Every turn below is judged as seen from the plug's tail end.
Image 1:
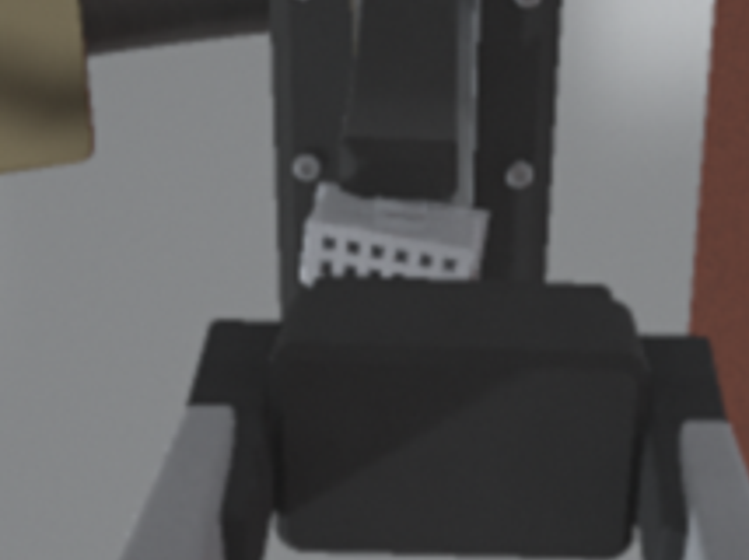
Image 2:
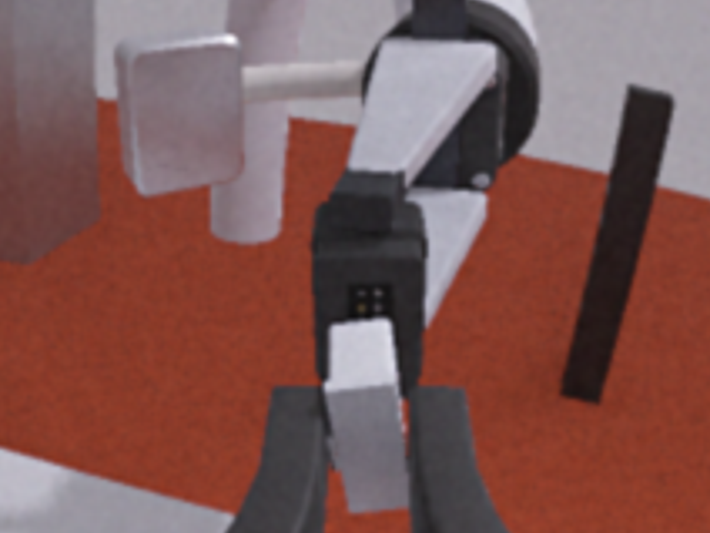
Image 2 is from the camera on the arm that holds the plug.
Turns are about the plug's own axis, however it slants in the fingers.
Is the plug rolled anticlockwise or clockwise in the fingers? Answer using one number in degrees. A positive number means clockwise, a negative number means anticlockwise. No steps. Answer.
-7
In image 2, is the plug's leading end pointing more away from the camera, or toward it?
away
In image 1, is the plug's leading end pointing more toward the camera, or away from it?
toward
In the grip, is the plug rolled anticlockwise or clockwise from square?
anticlockwise
